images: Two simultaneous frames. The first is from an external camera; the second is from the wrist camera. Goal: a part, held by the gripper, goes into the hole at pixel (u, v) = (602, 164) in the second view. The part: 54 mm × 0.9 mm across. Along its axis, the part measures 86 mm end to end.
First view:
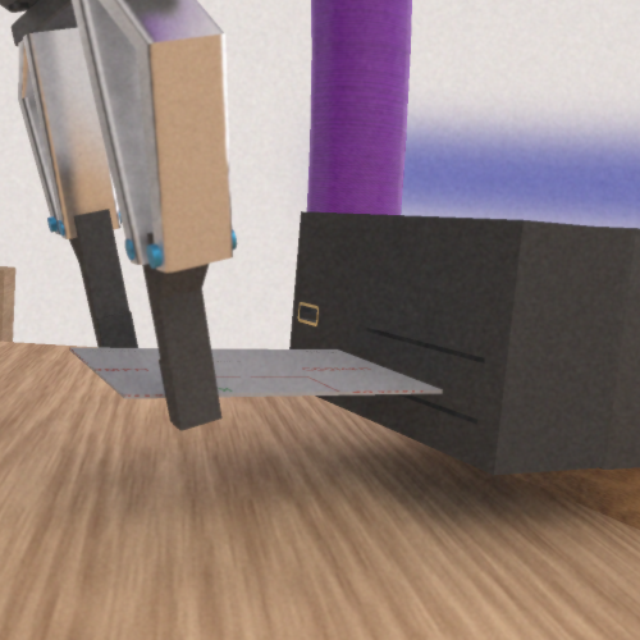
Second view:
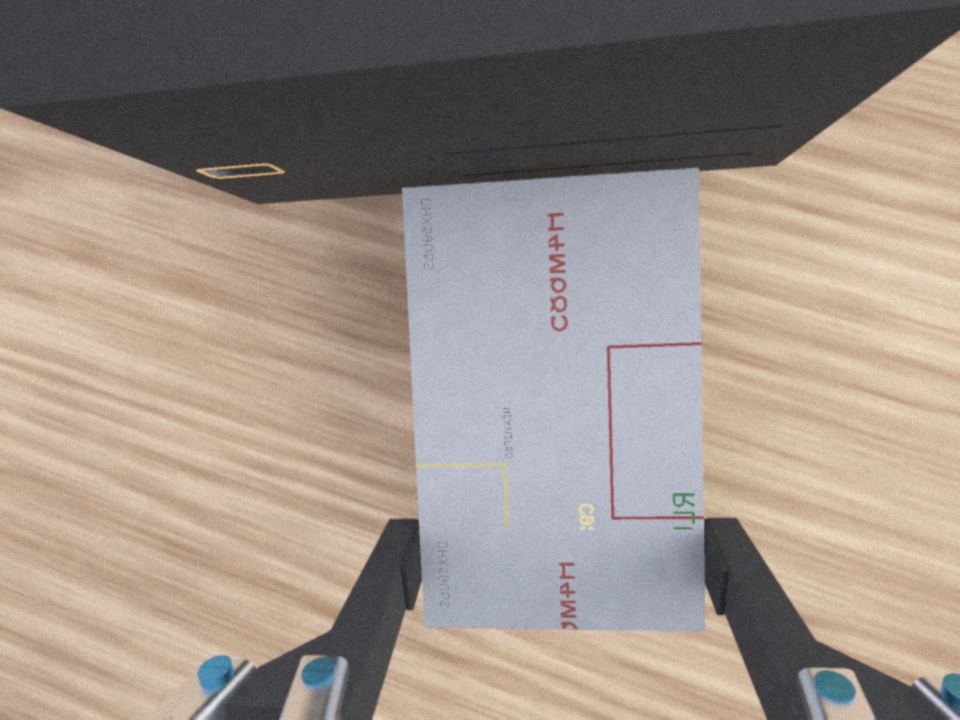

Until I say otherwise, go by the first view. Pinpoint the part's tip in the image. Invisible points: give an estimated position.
[385, 369]
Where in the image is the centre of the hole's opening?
[413, 398]
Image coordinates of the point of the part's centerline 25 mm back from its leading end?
[309, 369]
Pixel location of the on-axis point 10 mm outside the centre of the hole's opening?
[383, 399]
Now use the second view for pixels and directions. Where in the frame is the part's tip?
[546, 178]
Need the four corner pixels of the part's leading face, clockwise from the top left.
[409, 187], [690, 167], [689, 168], [410, 188]
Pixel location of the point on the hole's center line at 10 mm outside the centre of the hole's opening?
[603, 217]
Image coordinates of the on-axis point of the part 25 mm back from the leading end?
[550, 314]
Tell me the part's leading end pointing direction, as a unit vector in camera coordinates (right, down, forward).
[-0.04, -1.00, -0.07]
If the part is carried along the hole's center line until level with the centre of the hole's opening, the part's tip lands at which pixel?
[545, 160]
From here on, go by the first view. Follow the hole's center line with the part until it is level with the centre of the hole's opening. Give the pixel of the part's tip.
[394, 369]
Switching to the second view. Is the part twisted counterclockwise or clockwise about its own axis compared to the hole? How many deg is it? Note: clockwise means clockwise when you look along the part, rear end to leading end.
2° clockwise
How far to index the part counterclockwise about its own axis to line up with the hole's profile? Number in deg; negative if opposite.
2
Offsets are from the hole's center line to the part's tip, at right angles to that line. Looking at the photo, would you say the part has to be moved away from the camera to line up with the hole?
Yes
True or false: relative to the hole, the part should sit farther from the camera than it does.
True
